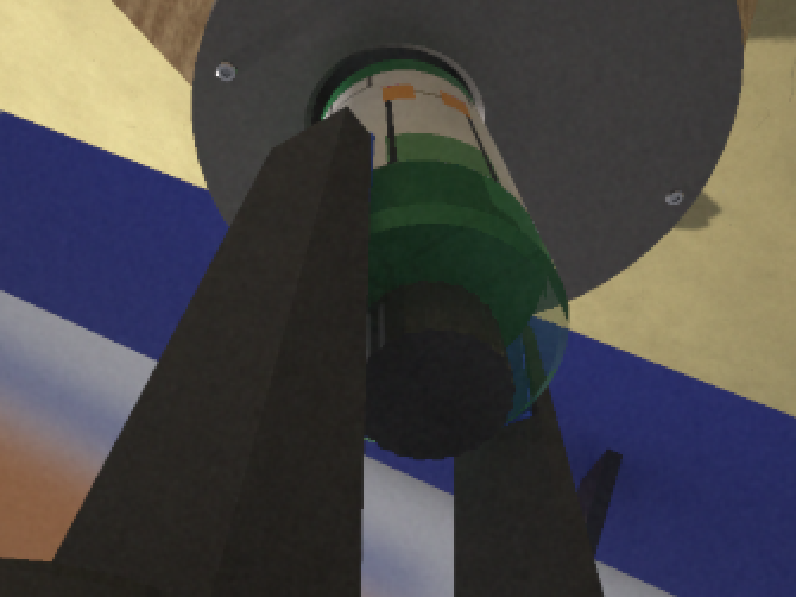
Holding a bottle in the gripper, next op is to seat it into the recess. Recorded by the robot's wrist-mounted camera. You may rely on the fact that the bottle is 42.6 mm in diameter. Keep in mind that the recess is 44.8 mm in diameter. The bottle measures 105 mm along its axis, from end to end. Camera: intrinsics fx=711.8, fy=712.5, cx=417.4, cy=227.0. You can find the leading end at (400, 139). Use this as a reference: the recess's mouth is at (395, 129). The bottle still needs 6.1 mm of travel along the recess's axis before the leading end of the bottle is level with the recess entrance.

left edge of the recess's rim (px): (313, 140)
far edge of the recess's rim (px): (405, 195)
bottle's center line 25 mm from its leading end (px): (405, 173)
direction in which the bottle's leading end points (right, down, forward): [-0.06, -0.43, 0.90]
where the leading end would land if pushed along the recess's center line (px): (399, 127)
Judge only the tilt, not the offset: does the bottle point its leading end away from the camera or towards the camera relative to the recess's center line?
away
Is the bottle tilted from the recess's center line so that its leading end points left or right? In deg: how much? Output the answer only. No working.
0°
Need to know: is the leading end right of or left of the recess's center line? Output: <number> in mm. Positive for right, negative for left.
1.1
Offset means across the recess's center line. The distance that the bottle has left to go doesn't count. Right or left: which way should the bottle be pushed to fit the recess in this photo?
It should be pushed to the left.
